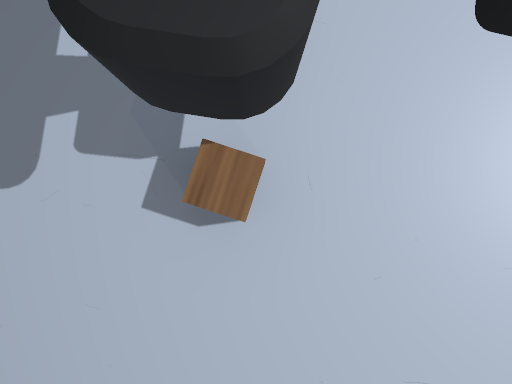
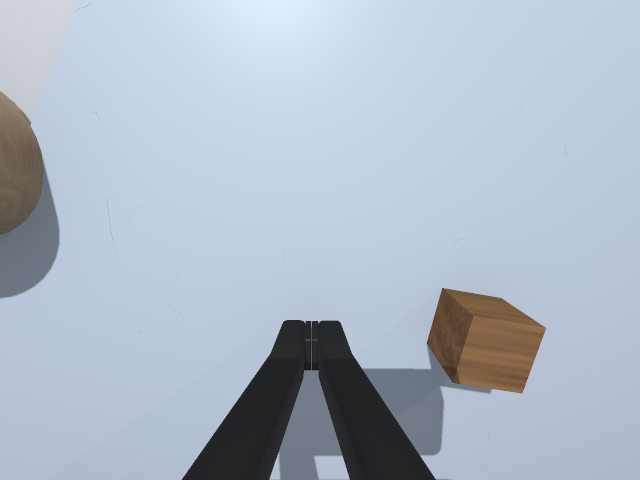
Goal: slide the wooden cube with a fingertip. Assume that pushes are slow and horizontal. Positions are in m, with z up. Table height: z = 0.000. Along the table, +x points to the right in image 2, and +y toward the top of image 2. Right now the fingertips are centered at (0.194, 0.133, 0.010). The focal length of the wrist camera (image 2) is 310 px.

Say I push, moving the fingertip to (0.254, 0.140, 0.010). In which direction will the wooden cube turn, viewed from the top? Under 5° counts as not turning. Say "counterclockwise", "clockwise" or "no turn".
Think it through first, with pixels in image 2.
The push goes from (311, 334) to (463, 317).
In image 2, it goes mostly right.
The center of mass is at (479, 336). Projected to the push's height, it's at (475, 332).
The push's line passes above the center of mass.
Pushing right, above the center of mass, turns it clockwise.
Answer: clockwise
